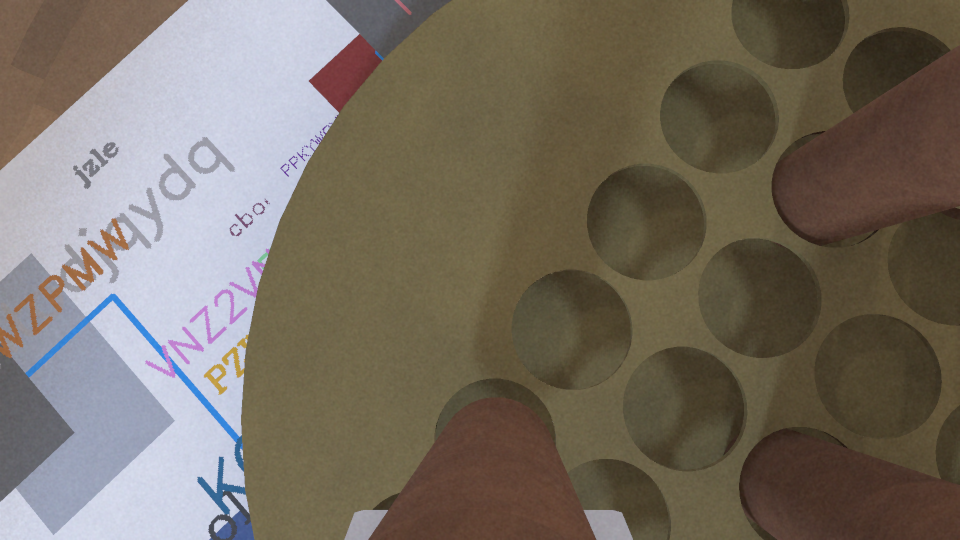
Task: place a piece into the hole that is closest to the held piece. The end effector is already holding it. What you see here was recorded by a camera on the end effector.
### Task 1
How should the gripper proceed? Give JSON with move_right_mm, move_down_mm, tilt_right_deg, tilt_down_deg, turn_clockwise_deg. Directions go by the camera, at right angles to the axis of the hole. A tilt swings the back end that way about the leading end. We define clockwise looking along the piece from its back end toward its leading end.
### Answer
{"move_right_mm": -0.6, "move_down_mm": -1.1, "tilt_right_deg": 0, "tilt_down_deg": 0, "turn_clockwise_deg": 0}
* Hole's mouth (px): (495, 440)
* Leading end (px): (496, 456)
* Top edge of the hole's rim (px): (494, 378)
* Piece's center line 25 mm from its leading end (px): (493, 480)
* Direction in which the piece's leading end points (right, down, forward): [0.04, 0.11, 0.99]
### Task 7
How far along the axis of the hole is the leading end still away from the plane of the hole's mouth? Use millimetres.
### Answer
Unclear when looking along the axis: about 8 to 26 mm. A side view would help.
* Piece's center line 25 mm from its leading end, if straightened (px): (493, 480)
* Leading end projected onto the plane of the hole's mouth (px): (497, 444)
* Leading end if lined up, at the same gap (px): (493, 451)
